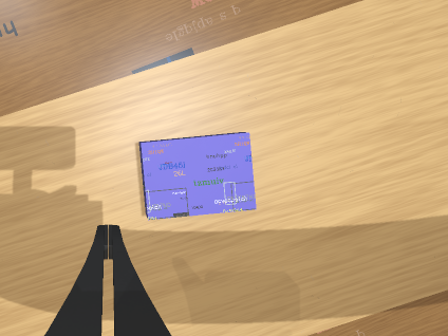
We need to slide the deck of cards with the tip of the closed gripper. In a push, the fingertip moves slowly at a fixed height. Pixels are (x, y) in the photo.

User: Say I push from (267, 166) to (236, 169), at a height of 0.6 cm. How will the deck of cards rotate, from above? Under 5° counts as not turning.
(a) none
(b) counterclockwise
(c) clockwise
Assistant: a
